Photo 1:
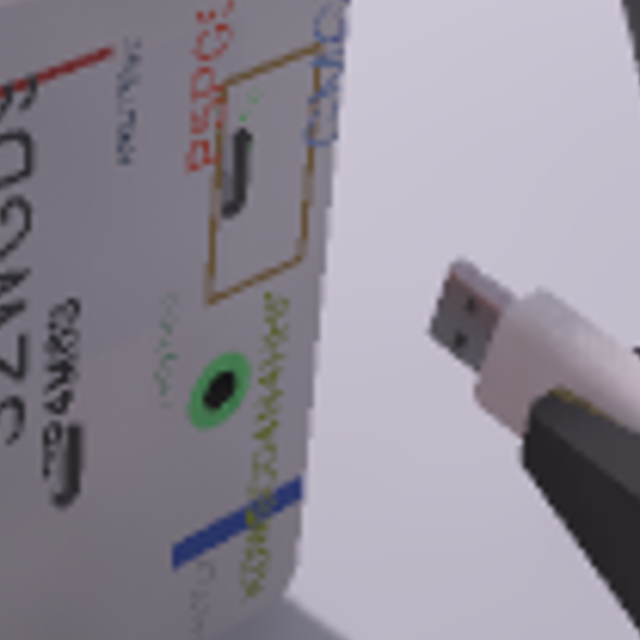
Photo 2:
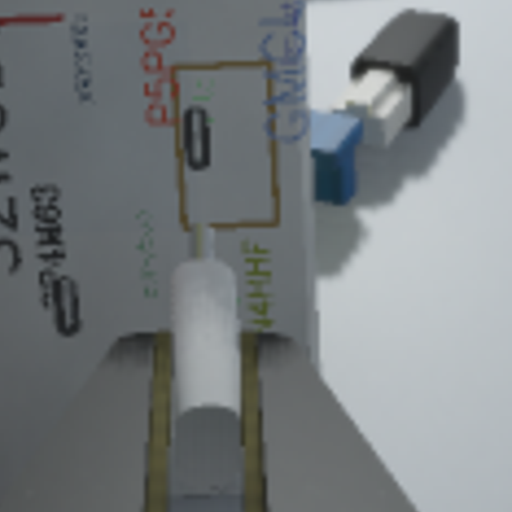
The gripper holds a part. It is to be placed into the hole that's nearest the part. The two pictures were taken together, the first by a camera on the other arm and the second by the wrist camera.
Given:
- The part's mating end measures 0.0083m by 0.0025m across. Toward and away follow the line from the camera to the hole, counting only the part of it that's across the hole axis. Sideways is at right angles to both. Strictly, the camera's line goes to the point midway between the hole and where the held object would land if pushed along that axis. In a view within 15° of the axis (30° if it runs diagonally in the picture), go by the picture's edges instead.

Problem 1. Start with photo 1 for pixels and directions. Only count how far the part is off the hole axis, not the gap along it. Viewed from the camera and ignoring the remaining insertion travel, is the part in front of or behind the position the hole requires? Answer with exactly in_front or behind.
behind
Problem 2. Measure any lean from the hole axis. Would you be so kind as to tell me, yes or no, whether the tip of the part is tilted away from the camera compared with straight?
No
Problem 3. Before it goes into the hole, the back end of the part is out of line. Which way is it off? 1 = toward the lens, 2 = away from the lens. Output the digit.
2
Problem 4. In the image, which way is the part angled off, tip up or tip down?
Tip up
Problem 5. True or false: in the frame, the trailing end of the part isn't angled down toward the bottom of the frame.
False
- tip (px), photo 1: (445, 296)
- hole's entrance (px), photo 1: (235, 174)
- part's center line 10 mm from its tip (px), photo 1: (537, 366)
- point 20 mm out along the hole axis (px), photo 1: (402, 270)
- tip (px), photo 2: (201, 251)
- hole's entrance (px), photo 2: (196, 138)
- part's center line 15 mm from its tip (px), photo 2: (205, 356)
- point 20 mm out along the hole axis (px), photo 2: (195, 225)
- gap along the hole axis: 2.43 cm
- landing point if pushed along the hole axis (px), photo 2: (202, 142)
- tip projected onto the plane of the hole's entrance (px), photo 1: (240, 177)
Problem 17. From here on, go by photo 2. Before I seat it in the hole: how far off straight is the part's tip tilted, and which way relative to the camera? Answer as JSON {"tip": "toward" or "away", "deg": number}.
{"tip": "toward", "deg": 10}
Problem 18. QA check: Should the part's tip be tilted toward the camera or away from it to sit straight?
The tip should be tilted 10° away from the camera.
